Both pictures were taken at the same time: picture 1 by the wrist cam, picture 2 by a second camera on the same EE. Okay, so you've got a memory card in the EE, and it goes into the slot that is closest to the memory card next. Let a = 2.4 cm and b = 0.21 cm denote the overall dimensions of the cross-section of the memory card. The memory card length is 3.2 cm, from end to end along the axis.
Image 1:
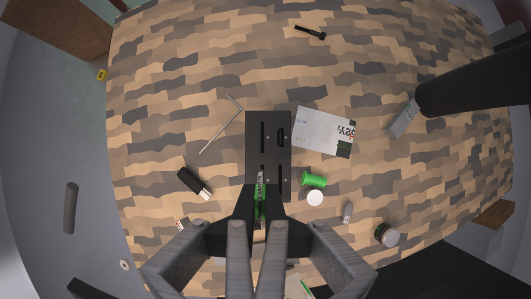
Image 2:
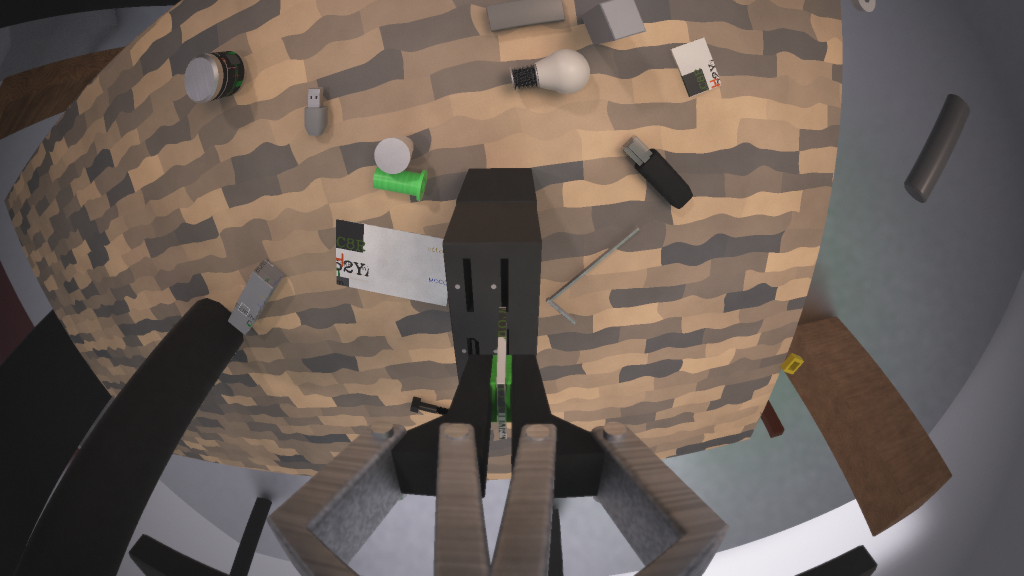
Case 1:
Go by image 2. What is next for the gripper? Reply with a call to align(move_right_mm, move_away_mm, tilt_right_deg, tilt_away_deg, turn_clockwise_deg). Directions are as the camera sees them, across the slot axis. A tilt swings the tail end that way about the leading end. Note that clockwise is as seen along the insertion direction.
align(0.0, 0.1, 0, 0, 0)
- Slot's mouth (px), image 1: [262, 180]
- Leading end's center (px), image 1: [261, 187]
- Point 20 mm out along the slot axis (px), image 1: [261, 184]
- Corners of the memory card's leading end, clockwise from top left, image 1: [259, 169], [263, 169], [263, 205], [260, 205]
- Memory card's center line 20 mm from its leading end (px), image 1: [260, 194]
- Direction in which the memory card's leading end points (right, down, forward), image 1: [0.01, -0.01, 1.00]
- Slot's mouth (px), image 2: [504, 286]
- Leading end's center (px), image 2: [503, 336]
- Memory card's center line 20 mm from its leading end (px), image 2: [502, 381]
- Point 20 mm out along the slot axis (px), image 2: [503, 317]
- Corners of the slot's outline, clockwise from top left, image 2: [500, 258], [508, 258], [508, 311], [501, 311]
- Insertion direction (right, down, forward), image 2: [0.00, -0.55, 0.84]
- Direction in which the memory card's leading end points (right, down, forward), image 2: [-0.01, -0.55, 0.84]
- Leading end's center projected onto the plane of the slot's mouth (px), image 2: [504, 286]
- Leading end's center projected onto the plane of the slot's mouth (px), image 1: [262, 180]
